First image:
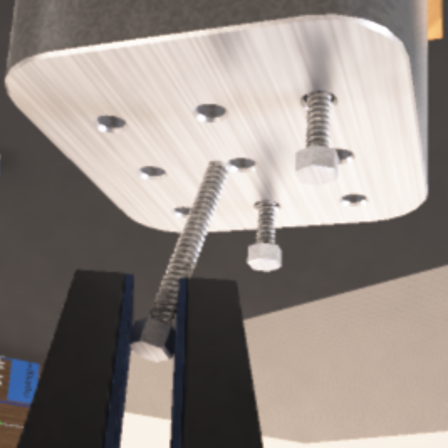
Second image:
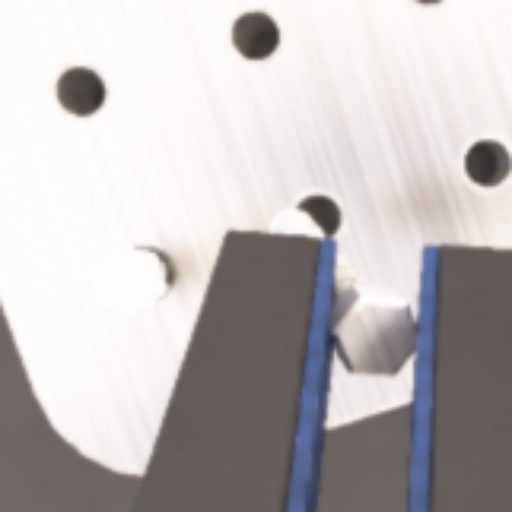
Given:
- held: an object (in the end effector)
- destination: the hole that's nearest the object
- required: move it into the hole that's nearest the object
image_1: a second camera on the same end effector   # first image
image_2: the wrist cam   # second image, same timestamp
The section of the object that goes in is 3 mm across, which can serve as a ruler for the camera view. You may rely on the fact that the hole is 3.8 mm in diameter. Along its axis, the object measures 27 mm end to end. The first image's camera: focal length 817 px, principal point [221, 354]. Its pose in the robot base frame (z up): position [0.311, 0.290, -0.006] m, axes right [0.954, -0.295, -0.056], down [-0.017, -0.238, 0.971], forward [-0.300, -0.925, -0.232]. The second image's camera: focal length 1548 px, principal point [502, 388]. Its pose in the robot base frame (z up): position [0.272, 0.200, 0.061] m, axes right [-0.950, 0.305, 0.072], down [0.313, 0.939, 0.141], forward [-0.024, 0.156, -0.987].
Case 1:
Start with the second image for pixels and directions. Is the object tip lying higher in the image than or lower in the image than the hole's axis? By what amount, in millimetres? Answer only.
0 mm
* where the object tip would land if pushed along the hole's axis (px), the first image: [222, 112]
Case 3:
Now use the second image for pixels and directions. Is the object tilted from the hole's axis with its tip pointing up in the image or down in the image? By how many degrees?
12° up
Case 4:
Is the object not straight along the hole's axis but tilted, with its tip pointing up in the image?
yes
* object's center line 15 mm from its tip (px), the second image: [335, 283]
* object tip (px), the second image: [291, 228]
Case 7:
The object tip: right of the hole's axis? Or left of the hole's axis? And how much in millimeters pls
1 mm left
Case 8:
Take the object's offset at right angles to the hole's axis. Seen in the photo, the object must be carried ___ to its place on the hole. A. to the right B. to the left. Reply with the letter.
A
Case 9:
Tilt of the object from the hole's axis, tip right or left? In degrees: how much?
14° left
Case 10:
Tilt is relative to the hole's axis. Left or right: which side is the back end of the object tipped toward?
Right
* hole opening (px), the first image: [210, 113]
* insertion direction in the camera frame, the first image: [0.06, -0.97, 0.23]
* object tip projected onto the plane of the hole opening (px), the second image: [298, 224]
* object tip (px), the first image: [219, 167]
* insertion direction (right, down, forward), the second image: [-0.07, -0.14, 0.99]
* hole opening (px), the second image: [317, 218]
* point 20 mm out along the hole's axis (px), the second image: [302, 228]
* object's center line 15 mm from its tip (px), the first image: [181, 265]
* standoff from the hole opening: 8 mm
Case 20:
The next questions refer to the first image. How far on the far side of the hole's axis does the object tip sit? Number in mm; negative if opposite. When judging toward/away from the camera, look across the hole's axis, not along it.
0
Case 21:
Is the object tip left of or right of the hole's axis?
right
